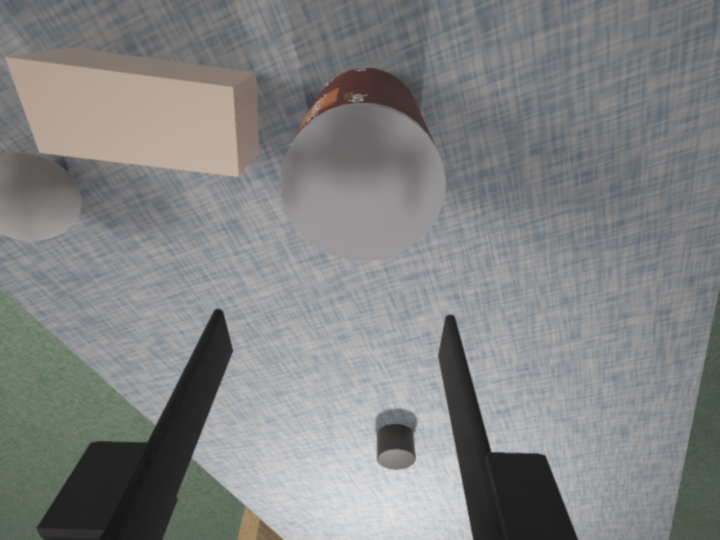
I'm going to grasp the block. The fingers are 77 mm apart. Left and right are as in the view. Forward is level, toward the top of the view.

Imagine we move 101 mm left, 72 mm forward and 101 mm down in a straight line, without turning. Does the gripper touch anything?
Yes
